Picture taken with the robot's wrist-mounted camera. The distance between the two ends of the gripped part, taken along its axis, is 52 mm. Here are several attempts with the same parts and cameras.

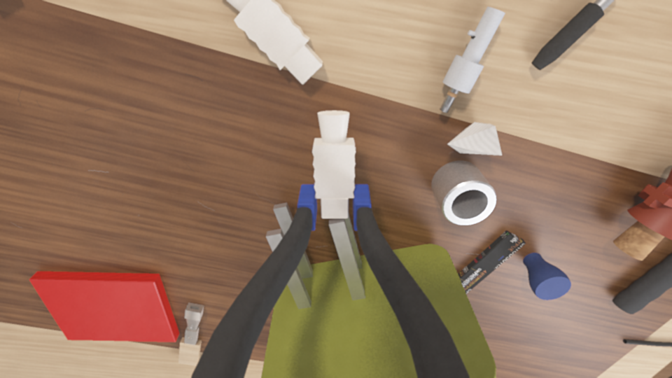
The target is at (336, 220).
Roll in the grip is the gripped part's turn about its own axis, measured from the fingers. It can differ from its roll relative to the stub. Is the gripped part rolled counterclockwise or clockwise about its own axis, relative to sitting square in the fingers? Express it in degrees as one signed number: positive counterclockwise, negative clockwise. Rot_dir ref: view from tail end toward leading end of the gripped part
0

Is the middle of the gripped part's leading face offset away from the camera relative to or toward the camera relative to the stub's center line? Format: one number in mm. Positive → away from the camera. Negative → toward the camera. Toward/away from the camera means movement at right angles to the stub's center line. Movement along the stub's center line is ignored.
2

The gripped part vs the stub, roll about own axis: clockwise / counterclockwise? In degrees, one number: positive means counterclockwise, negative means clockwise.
-1
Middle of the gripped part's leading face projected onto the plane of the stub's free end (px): (336, 218)

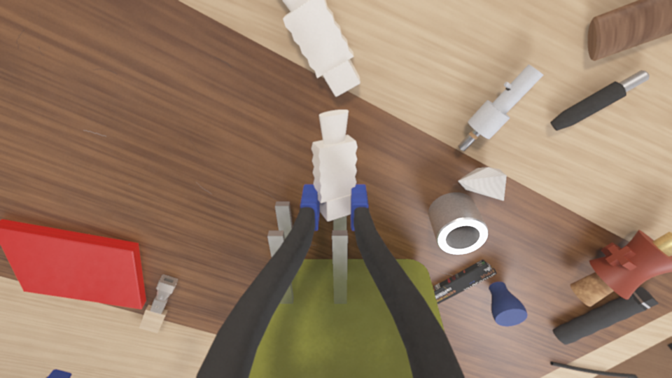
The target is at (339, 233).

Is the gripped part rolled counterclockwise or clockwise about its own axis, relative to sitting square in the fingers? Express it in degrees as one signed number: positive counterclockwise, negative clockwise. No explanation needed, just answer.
27

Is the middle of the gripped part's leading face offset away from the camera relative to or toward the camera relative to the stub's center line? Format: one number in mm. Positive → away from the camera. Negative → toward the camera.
3

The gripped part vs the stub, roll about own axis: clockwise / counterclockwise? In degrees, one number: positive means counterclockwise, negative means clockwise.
27
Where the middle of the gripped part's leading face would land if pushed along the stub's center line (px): (335, 229)

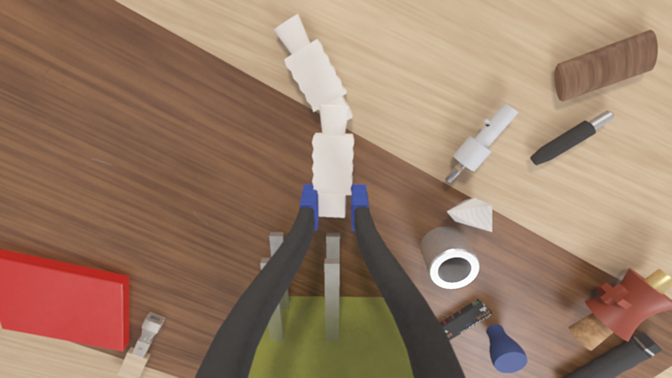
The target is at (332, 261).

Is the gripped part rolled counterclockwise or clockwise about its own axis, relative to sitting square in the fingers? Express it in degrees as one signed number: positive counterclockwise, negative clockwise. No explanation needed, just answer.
-3

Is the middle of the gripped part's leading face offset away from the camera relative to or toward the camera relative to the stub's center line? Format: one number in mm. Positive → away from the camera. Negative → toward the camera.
4

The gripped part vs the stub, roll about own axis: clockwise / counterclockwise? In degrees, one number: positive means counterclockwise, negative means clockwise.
-4
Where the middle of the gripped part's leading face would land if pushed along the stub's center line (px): (332, 256)

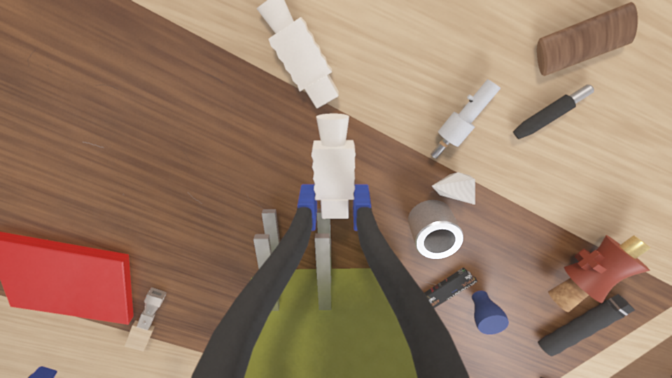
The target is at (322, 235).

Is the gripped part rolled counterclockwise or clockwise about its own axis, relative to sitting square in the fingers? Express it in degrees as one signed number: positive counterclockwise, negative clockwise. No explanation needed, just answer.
0

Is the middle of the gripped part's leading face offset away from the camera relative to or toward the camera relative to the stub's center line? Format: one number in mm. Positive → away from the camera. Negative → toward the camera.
-5

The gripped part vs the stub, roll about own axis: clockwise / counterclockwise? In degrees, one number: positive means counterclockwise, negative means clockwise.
-1
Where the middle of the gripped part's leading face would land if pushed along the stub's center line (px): (335, 241)

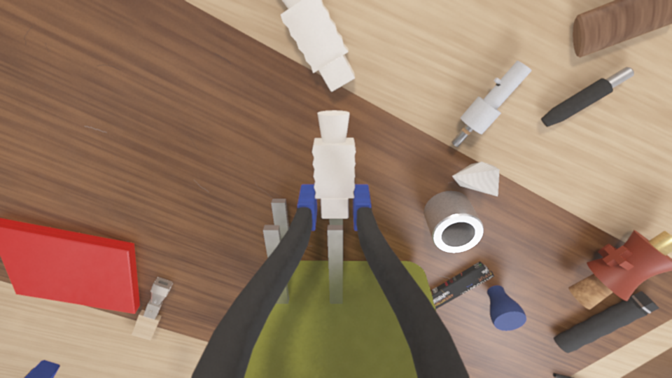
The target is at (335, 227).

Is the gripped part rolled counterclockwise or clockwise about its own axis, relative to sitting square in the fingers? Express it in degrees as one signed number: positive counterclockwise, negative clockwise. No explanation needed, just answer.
0

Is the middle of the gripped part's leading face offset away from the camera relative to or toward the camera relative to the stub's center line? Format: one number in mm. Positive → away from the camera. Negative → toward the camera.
0

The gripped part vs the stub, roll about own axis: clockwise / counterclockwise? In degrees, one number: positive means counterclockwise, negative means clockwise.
0
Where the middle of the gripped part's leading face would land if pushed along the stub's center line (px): (335, 227)

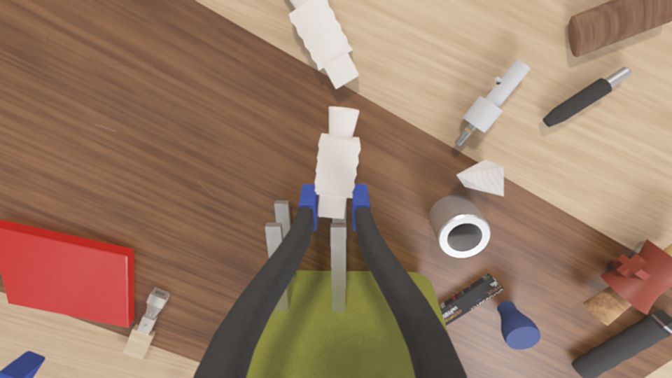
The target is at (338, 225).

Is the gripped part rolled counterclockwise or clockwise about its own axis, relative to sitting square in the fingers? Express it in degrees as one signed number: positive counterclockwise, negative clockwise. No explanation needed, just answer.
0

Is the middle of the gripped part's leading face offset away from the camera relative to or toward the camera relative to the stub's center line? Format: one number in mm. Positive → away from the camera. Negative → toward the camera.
0

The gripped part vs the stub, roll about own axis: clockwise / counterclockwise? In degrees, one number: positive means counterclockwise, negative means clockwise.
1
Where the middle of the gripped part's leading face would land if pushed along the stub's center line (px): (331, 225)

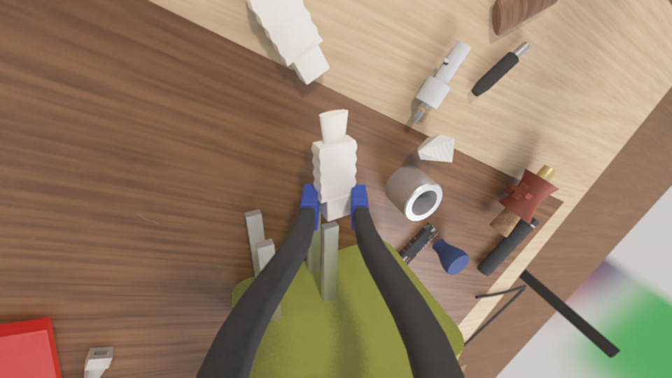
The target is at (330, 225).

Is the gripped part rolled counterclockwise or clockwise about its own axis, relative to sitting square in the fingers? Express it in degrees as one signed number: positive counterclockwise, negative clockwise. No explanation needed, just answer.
29

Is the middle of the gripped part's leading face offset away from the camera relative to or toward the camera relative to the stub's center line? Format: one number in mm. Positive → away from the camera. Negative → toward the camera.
4

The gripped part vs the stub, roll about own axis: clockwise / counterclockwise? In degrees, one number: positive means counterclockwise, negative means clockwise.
4
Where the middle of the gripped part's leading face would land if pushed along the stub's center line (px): (335, 220)

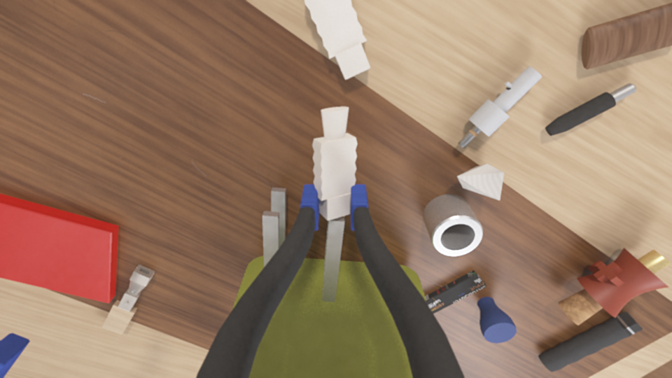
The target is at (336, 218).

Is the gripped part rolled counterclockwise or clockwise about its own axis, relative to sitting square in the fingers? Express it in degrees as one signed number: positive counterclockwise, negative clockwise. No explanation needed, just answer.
30

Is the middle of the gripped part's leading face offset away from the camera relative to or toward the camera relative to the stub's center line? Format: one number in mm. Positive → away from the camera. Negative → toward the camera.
0

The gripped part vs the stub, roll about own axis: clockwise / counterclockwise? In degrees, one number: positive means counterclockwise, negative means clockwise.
30
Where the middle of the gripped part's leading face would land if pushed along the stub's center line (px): (334, 218)
